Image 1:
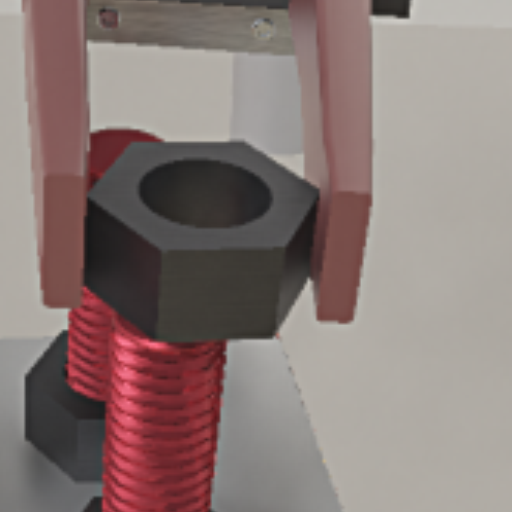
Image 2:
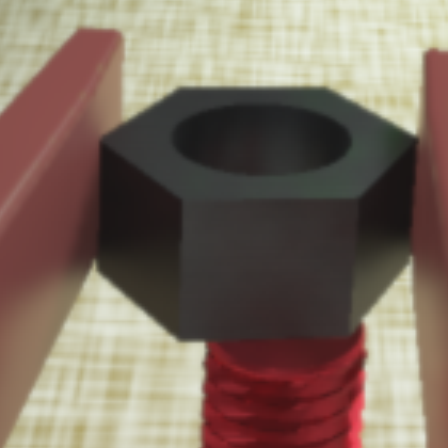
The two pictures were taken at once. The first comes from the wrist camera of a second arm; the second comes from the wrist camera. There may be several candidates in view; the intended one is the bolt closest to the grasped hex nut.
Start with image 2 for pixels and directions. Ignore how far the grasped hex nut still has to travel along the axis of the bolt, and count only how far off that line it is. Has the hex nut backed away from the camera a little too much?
Yes

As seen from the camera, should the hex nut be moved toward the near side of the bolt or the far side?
near

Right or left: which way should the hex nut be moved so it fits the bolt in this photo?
right

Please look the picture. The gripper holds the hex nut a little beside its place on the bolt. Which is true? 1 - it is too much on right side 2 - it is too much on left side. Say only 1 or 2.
2

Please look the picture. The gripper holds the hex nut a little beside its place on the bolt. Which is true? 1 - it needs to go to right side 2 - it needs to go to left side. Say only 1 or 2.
1
